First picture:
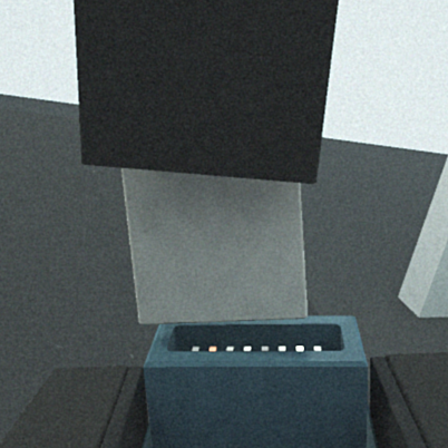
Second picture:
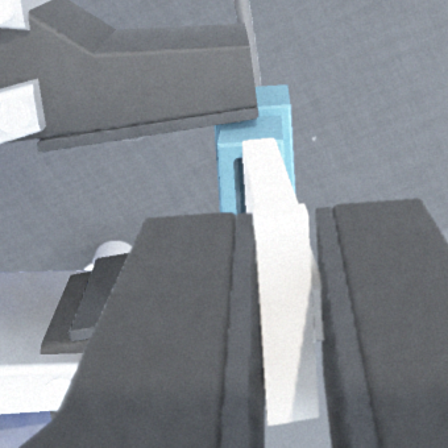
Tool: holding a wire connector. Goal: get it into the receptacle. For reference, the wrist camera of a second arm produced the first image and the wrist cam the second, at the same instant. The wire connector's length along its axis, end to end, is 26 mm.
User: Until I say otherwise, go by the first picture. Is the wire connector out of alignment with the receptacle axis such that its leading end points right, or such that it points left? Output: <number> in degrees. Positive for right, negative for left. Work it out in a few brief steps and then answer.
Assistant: Leading end at [224, 313]
10 mm back along its center line: [217, 230]
If it were straight, that would be at [219, 233]
The difference has a component of 2.0 px left
At about 9.0 px/mm, that's 2.0 / 9.0 = 0.2 mm
Its tail end leans asin(0.2 / 10) = 1° that way, so its leading end points right
Answer: 1
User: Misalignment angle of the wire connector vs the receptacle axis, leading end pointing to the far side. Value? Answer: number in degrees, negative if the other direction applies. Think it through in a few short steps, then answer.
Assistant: If it were straight, the wire connector would be seen about 58° from end-on
It's seen about 64° from end-on
Its tail end leans 64 - 58 = 6° to the far side, so its leading end points to the near side
Answer: -6
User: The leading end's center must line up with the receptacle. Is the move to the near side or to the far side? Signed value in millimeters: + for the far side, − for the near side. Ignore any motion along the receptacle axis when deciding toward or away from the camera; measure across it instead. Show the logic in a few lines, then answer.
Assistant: The first picture: leading end at [224, 313], receptacle at [255, 337]
The second picture: leading end at [262, 206], receptacle at [255, 224]
Let g be the gap along the axis, d the offset away from the first picture's camera, and s the offset to the right in the first picture
s ≈ -3.4 mm
In the first picture it looks 2.7 mm out along the axis: 0.83 g + 0.56 d + 0.02 s = 2.7
In the second picture it looks 0.9 mm across the axis (right is positive): 0.98 d + 0.19 s = 0.9
Solving: g = 2.3 mm, d = 1.6 mm
Answer: -1.6
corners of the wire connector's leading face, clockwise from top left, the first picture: [148, 308], [305, 302], [307, 319], [138, 326]
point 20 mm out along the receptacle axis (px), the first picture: [247, 169]
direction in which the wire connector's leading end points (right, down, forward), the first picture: [0.07, 0.98, 0.17]
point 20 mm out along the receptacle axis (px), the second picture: [252, 313]
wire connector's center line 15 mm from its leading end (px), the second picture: [274, 262]
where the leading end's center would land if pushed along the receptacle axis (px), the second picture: [262, 199]
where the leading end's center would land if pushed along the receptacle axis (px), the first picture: [225, 331]
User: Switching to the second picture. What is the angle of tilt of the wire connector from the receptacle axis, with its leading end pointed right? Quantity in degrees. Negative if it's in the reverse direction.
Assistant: -6
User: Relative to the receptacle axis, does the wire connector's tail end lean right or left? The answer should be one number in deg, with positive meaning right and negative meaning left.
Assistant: 6
